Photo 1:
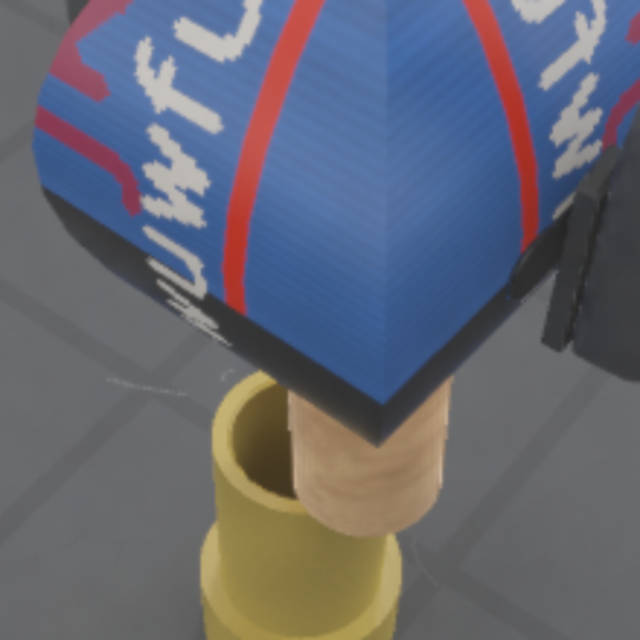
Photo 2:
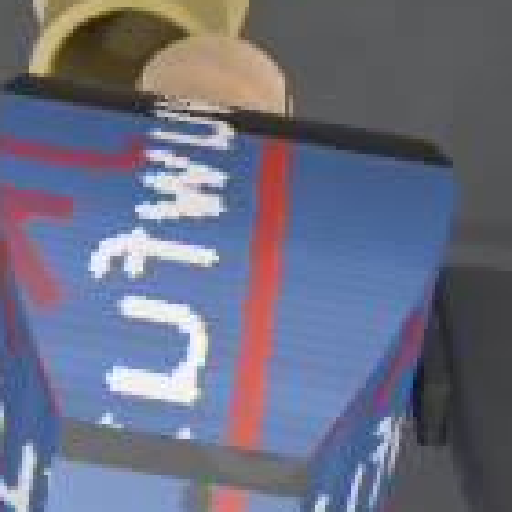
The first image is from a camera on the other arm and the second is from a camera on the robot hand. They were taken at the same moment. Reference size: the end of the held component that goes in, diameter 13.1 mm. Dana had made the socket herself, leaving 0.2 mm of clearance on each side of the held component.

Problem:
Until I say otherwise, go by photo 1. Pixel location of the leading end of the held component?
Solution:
(367, 477)

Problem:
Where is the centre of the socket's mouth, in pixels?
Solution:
(305, 435)

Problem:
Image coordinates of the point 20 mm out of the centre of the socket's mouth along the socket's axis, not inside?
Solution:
(310, 285)

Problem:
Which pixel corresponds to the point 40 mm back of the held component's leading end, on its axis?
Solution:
(375, 125)

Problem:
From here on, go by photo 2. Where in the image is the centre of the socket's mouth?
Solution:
(128, 85)

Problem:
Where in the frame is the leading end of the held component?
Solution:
(212, 103)

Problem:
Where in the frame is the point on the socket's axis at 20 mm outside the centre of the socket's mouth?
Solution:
(114, 196)

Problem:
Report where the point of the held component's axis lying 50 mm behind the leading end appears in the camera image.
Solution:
(171, 470)

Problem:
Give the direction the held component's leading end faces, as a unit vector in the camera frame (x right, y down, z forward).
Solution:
[0.06, -0.33, 0.94]

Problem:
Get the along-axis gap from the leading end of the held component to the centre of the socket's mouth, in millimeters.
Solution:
0.4 mm

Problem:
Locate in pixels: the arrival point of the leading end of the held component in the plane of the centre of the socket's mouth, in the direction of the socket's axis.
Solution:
(212, 100)

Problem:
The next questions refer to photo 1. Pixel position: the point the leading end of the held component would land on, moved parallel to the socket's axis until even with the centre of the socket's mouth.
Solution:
(366, 480)

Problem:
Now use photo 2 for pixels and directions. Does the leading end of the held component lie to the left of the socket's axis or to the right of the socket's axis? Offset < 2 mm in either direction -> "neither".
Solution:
right

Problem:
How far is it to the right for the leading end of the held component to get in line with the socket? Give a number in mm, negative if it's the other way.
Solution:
-7.2

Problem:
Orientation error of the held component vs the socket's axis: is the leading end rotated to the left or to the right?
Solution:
right

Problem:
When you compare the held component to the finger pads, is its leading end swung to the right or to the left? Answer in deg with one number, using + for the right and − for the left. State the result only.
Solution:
2

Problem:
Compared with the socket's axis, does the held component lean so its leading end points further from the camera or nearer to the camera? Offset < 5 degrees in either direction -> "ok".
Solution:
ok

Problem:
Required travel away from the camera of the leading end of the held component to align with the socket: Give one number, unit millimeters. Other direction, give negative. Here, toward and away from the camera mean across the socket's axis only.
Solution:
-0.8

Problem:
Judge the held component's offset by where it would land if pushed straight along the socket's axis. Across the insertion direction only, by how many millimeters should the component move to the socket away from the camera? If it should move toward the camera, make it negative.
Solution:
-0.8 mm
